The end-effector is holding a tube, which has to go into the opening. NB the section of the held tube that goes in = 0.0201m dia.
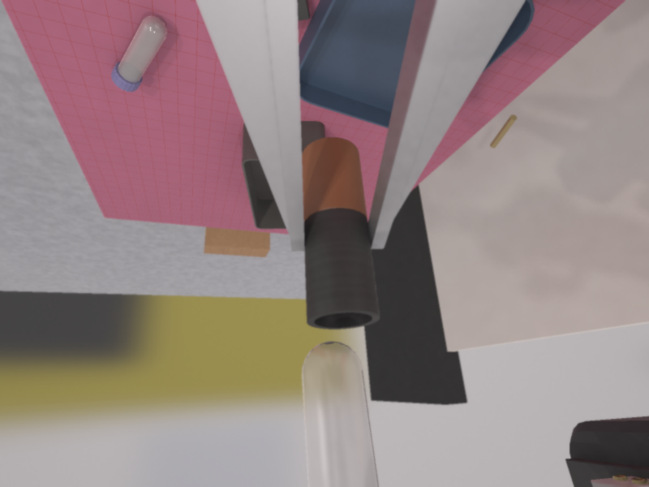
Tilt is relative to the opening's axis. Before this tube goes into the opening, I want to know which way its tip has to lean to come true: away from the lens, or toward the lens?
Toward the lens
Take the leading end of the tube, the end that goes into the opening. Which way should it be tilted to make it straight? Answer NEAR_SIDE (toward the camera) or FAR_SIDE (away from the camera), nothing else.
NEAR_SIDE
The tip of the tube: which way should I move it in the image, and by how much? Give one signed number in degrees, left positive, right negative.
-3°
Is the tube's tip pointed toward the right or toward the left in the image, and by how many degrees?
Toward the left, 3°
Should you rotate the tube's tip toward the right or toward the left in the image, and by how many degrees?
Toward the right, 3°
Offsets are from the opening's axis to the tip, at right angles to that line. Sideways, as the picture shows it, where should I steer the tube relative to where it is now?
Further right
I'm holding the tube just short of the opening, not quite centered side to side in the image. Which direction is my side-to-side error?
Leftward.
